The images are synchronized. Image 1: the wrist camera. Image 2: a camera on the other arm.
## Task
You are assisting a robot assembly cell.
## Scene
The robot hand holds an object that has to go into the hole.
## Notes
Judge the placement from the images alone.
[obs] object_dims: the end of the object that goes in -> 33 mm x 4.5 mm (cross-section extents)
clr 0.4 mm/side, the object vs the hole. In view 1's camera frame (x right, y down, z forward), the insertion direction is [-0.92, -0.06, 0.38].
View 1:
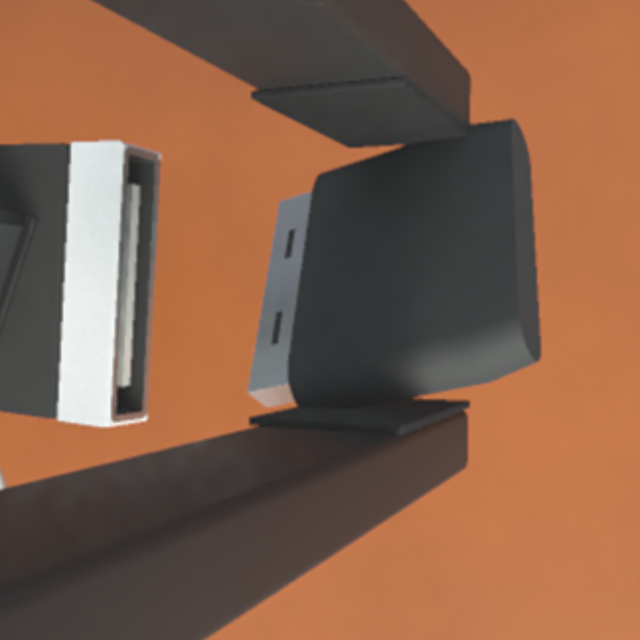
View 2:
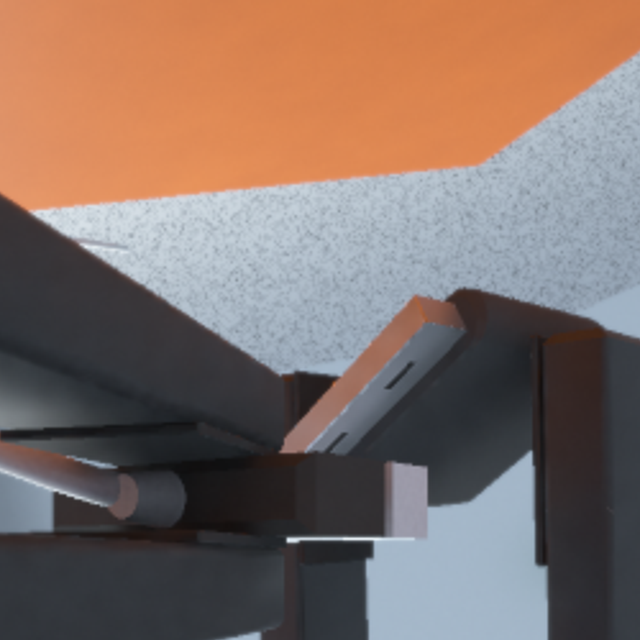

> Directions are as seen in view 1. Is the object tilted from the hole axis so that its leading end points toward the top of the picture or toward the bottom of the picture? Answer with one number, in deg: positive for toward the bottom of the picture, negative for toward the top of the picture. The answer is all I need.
16

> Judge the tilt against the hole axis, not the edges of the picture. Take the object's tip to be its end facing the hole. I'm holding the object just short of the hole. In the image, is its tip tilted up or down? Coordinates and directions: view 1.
Down

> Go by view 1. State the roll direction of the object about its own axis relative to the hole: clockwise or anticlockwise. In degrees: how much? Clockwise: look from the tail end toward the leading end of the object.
31° clockwise

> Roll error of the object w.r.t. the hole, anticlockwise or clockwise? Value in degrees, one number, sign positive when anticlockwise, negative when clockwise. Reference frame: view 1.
-31

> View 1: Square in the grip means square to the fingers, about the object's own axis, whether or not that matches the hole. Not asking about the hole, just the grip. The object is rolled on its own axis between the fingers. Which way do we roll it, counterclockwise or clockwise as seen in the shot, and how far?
Counterclockwise, 31°

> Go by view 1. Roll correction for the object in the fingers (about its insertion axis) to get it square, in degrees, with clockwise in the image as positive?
-31°

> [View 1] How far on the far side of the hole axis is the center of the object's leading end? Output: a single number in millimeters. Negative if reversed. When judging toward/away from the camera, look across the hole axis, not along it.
15.3

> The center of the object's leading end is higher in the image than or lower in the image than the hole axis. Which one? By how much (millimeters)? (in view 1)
0.6 mm lower

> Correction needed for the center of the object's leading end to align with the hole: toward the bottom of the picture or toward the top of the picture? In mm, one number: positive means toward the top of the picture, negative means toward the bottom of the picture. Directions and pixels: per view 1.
0.6

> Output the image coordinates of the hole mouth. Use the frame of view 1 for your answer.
(135, 286)

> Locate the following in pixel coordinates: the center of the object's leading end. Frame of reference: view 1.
(272, 298)

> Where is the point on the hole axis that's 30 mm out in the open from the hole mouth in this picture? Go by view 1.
(339, 298)

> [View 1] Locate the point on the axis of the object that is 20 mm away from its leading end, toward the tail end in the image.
(396, 265)

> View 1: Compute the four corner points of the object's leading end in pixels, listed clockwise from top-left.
(278, 201), (294, 219), (265, 407), (245, 393)

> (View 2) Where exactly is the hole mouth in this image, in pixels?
(294, 508)

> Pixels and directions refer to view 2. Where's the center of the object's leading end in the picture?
(340, 394)

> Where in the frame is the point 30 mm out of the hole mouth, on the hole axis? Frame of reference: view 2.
(413, 517)

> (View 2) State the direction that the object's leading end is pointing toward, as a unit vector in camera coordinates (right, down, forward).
[-0.81, -0.02, -0.59]

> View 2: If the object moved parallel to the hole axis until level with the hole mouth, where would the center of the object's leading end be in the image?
(290, 383)

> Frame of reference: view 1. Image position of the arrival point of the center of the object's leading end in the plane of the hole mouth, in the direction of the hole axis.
(206, 294)

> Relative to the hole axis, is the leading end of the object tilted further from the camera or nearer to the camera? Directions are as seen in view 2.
further
